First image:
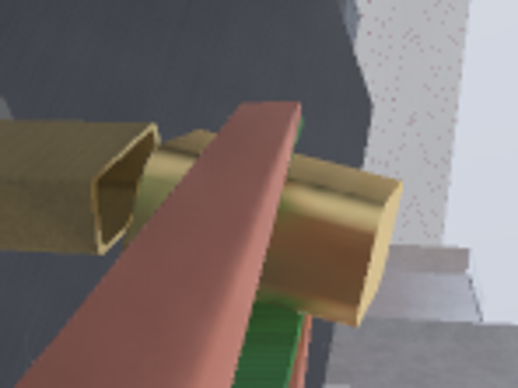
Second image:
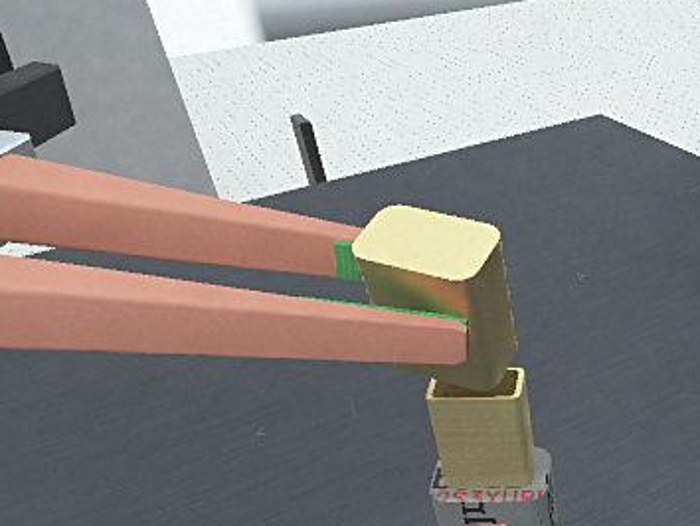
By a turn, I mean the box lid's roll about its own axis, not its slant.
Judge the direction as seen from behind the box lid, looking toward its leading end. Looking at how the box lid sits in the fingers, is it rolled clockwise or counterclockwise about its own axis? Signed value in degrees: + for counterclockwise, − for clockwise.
-18.2
